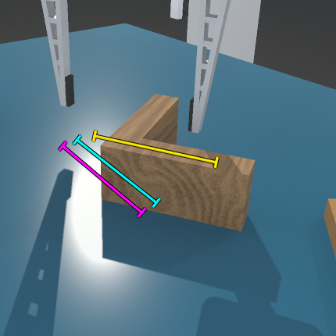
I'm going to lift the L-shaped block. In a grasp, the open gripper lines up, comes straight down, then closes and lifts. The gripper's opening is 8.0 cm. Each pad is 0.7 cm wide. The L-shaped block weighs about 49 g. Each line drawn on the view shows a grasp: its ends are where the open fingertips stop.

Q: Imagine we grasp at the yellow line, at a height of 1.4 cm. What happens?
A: It's held firmly, and lifts cleanly.
